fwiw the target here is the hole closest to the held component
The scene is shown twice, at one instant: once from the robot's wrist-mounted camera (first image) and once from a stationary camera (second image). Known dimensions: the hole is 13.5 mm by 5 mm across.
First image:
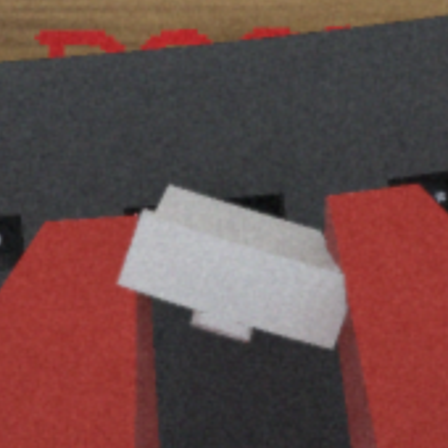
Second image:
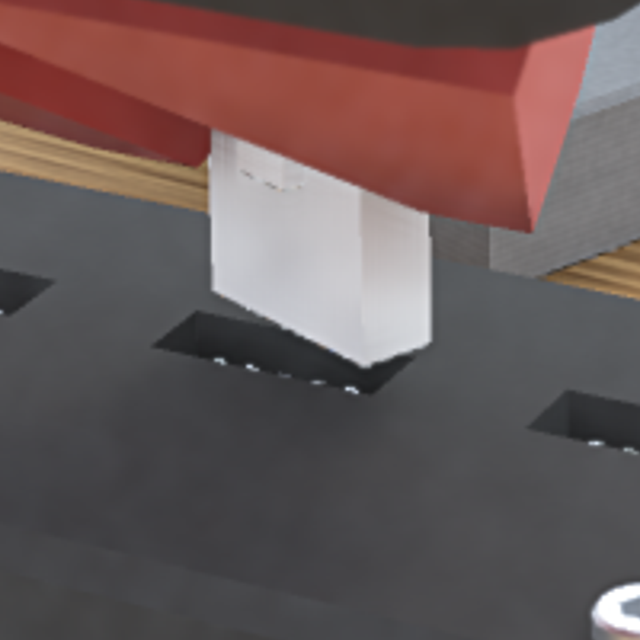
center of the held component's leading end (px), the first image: (236,233)
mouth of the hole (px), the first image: (206,229)
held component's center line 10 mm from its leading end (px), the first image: (236,256)
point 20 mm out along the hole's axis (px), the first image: (203,287)
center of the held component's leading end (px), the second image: (320,321)
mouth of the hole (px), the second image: (282,352)
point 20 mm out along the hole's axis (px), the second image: (271,4)
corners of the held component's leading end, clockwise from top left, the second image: (213,295), (279,273), (430,347), (363,371)
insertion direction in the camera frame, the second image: [0.05, 0.89, 0.46]
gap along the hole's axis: 2.4 mm
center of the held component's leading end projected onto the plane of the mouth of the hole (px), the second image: (321,361)
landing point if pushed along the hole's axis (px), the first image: (235,227)
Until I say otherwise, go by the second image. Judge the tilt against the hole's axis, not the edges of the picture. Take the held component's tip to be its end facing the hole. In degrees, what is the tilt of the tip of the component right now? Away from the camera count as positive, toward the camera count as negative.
-2°
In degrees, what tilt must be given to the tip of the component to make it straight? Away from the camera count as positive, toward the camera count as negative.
+2°
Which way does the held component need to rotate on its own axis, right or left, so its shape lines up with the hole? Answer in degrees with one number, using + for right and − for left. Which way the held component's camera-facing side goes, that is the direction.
24
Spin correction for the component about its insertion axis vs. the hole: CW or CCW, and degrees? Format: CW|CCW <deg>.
CCW 24
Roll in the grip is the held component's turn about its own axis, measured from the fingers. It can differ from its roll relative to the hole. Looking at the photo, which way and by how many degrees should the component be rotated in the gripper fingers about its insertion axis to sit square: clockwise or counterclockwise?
counterclockwise, 24°
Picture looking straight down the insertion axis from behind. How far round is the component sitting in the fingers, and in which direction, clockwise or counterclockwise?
24° clockwise
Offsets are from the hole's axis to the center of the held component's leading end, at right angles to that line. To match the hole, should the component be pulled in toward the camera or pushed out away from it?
Pushed out
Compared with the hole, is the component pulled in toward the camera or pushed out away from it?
Pulled in
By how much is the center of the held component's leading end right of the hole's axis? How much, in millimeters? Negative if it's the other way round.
2.1
